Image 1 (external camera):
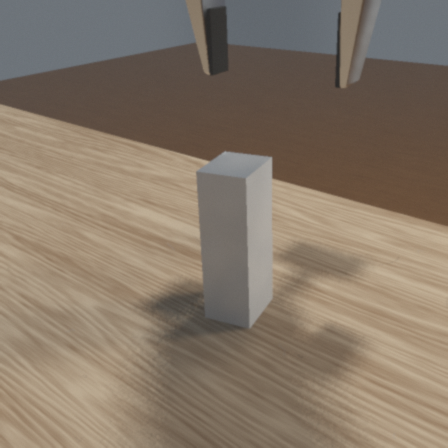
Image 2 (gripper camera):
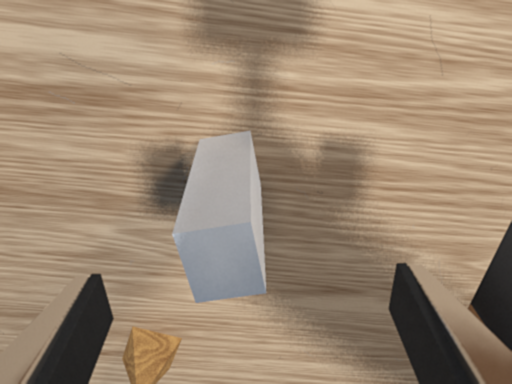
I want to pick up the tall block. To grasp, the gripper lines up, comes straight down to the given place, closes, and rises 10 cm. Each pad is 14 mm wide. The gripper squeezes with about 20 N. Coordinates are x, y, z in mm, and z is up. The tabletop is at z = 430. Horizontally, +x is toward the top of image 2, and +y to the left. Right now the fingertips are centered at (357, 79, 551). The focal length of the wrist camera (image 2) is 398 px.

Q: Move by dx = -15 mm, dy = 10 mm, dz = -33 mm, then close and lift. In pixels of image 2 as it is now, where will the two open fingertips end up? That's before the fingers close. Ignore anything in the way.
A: (117, 258) and (321, 251)

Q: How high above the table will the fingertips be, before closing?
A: 89 mm

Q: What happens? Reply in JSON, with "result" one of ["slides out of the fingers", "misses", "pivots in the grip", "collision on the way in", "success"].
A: {"result": "misses"}

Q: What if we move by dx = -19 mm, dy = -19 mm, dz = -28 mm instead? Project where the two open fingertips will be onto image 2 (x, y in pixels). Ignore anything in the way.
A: (205, 276) and (412, 269)

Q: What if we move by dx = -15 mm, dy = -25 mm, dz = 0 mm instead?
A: (219, 338) and (481, 329)
